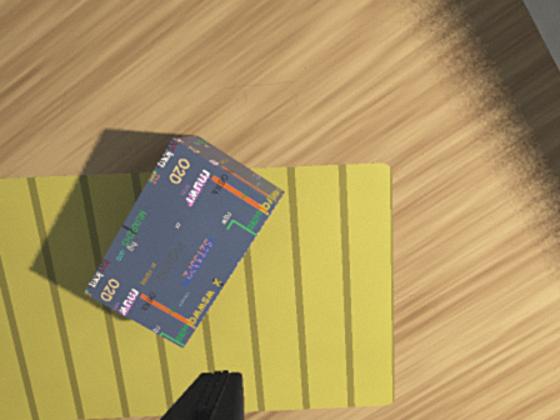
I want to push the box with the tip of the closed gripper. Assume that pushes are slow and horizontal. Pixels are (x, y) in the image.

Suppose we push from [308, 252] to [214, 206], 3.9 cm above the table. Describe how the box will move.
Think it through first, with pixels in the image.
In the image, it goes mostly left.
The center of mass is at [190, 239]. Projected to the push's height, it's at [183, 245].
The push's line passes above the center of mass.
Pushing left, above the center of mass, turns it counterclockwise.
Answer: It slides, and turns counterclockwise by about 25° (seen from above).
